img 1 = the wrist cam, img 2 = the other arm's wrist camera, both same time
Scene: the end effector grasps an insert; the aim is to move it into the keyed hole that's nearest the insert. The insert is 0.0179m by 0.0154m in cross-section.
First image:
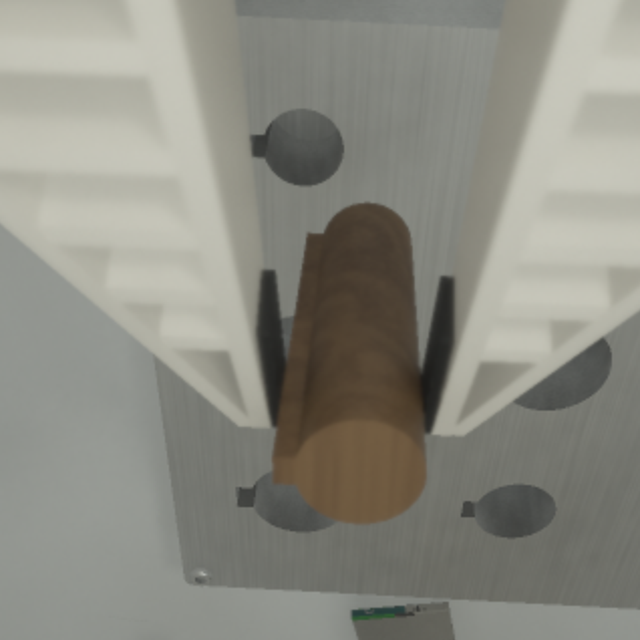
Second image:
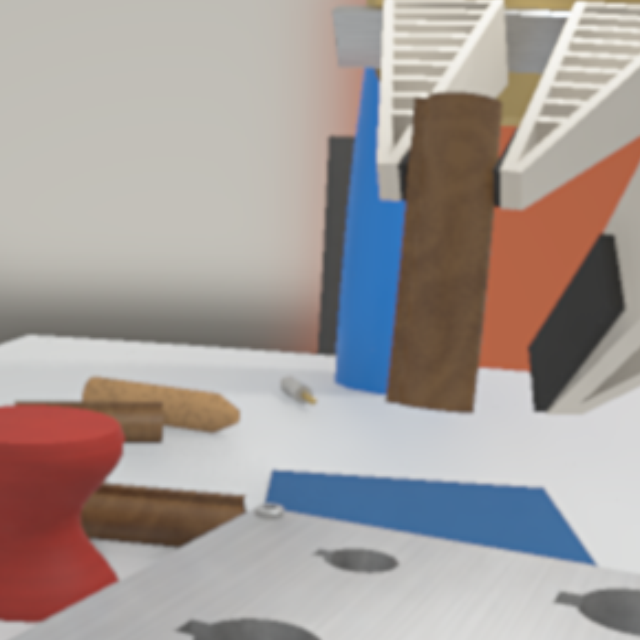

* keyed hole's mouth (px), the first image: (303, 148)
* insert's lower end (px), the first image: (366, 246)
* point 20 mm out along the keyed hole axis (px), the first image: (295, 199)
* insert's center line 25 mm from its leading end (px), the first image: (364, 317)
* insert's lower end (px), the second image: (435, 408)
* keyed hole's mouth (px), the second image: (361, 560)
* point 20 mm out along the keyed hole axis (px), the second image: (369, 468)
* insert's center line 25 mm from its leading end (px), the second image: (449, 284)
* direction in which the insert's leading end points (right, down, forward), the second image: [-0.10, 0.99, 0.10]
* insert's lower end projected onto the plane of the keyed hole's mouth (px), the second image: (420, 571)
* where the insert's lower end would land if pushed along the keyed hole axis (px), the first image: (369, 152)
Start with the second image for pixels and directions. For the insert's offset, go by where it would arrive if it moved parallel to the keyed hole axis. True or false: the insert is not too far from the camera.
True
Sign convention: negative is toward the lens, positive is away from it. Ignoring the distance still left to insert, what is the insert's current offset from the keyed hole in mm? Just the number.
-3.7
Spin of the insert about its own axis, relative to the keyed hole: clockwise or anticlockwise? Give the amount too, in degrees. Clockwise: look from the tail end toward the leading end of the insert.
1 deg anticlockwise
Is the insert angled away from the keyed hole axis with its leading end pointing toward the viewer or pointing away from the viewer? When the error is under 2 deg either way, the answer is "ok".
toward
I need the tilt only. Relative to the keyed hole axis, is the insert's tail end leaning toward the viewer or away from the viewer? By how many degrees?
7 deg away
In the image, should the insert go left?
Yes
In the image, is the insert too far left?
No
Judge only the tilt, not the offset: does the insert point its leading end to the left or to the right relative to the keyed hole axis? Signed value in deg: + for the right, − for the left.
-2
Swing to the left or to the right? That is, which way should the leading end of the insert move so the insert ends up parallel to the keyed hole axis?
right
